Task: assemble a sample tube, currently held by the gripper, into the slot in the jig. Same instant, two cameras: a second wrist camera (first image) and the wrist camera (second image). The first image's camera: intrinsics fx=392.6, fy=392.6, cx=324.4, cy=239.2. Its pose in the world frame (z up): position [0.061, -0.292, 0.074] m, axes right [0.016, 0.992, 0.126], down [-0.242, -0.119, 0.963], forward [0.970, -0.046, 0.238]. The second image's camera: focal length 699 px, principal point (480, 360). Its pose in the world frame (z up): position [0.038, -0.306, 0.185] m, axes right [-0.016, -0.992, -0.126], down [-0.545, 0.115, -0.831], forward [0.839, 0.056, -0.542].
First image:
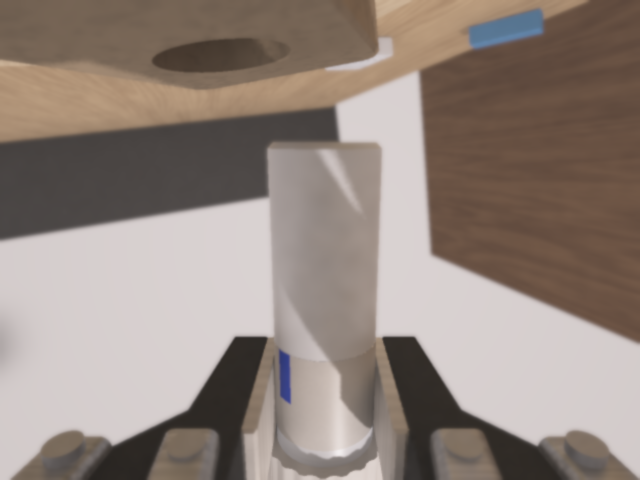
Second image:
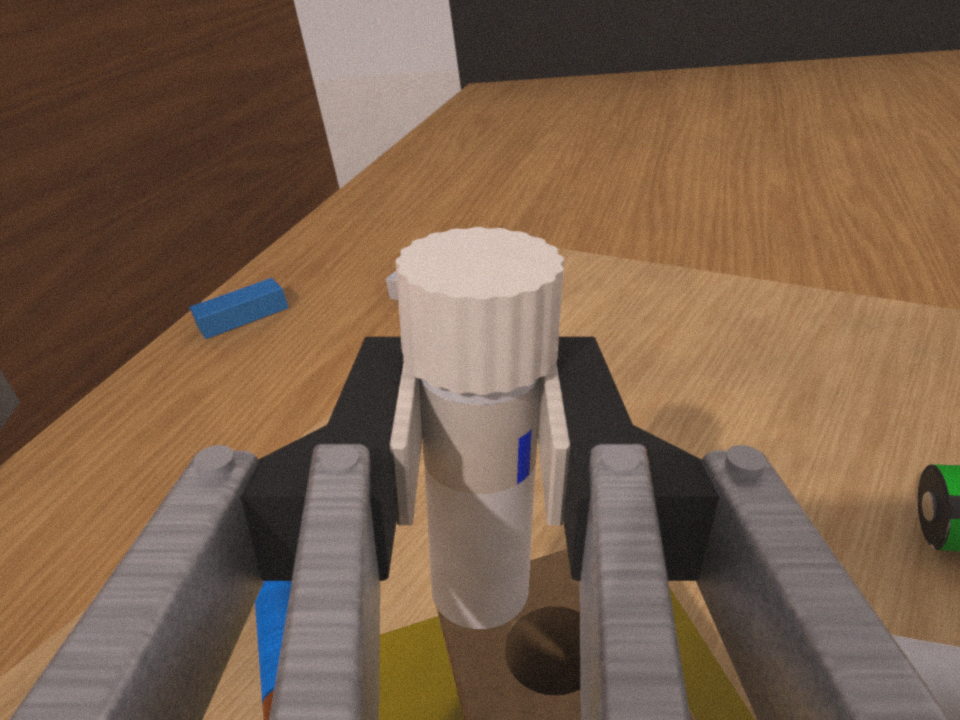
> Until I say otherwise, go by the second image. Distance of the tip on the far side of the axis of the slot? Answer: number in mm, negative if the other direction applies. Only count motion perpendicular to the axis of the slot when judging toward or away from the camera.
5.6
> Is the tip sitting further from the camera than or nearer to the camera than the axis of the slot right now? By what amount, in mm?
further, 5.6 mm
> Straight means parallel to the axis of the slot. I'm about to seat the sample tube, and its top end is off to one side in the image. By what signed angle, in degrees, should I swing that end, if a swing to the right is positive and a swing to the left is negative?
-7°
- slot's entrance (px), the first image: (223, 57)
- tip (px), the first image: (324, 142)
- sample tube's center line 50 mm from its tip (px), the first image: (324, 404)
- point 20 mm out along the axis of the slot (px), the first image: (247, 192)
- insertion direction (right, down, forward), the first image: [-0.13, -0.96, -0.24]
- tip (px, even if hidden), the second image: (480, 590)
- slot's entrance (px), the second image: (554, 648)
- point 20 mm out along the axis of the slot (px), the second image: (546, 582)
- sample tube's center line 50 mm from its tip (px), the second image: (480, 380)
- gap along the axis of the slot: 13.8 mm
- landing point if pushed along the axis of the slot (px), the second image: (488, 633)
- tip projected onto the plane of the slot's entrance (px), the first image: (313, 52)
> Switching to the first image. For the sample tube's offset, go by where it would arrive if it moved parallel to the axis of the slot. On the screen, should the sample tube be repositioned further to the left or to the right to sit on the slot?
It should be repositioned further to the left.
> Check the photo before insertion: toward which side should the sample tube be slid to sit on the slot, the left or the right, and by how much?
The left, 13.6 mm
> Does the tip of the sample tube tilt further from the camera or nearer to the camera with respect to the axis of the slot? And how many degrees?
nearer, 1°
